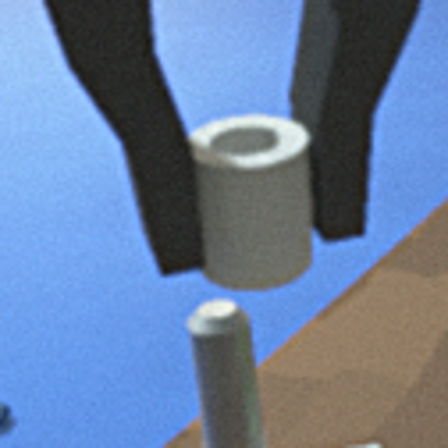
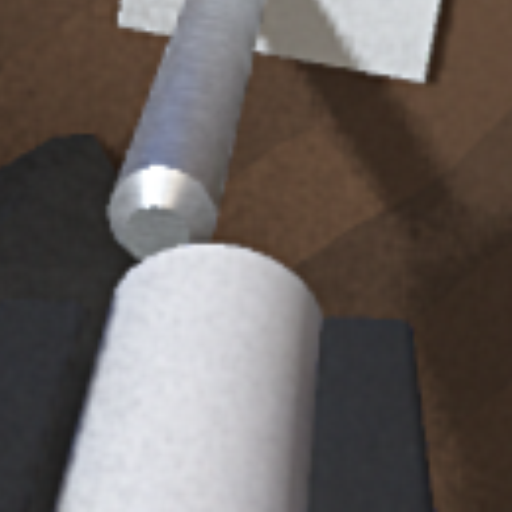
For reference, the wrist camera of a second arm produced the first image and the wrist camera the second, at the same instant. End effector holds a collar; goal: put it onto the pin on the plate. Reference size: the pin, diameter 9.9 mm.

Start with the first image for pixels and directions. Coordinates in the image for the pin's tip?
(216, 308)
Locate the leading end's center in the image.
(255, 262)
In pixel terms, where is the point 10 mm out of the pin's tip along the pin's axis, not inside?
(208, 248)
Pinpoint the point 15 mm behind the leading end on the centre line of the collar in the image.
(248, 173)
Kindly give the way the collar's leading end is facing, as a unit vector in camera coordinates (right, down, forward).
[0.09, 0.91, 0.40]
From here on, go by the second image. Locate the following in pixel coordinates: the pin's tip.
(156, 234)
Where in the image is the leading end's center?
(217, 322)
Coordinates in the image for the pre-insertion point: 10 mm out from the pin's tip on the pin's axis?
(125, 342)
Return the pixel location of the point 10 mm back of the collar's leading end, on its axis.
(192, 468)
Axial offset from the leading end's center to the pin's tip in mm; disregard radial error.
7 mm
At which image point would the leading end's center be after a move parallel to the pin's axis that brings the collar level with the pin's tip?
(231, 251)
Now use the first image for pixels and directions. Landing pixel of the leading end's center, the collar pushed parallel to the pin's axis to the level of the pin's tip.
(260, 302)
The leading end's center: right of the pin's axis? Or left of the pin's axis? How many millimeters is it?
7 mm right
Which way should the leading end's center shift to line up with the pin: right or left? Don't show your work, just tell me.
Left
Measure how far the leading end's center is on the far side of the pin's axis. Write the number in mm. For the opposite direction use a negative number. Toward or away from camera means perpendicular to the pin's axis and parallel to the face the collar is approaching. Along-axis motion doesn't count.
0
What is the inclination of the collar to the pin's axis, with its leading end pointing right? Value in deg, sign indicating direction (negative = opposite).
-1.8
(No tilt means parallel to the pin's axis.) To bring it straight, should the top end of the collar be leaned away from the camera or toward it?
Lean it 7.8 degrees away from the camera.
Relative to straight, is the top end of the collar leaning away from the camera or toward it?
It leans 7.8 degrees toward the camera.
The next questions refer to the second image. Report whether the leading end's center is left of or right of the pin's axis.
Right
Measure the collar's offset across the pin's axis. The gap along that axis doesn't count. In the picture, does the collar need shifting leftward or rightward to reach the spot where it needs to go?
It needs shifting leftward.
